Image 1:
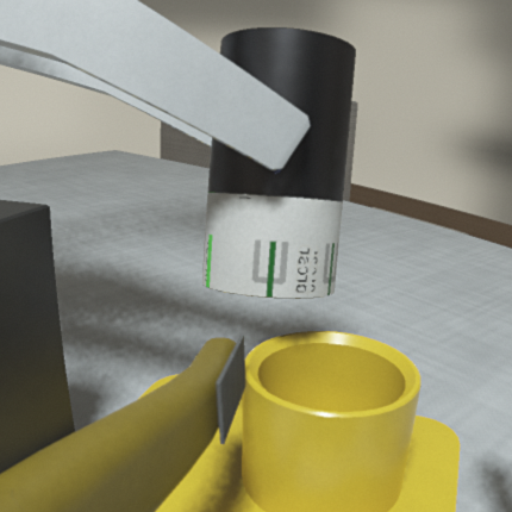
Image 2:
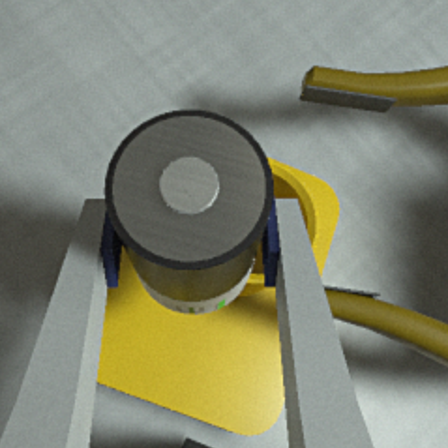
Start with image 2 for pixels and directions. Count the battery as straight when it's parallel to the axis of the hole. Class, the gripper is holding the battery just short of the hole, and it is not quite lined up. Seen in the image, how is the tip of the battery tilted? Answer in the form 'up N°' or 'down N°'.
down 2°
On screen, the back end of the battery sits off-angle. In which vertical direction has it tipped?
Up
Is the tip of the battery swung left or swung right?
It's swung right.
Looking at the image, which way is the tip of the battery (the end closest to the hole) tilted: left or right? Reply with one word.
right
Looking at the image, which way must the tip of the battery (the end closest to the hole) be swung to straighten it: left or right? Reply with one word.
left
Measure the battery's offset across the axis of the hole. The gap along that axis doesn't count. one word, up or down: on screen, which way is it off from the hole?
down
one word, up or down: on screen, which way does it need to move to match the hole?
up
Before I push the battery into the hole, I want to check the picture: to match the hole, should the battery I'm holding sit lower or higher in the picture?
higher
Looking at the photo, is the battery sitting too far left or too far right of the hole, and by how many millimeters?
Too far left, 22.0 mm
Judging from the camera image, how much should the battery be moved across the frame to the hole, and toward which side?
22.0 mm toward the right
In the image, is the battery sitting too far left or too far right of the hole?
Left
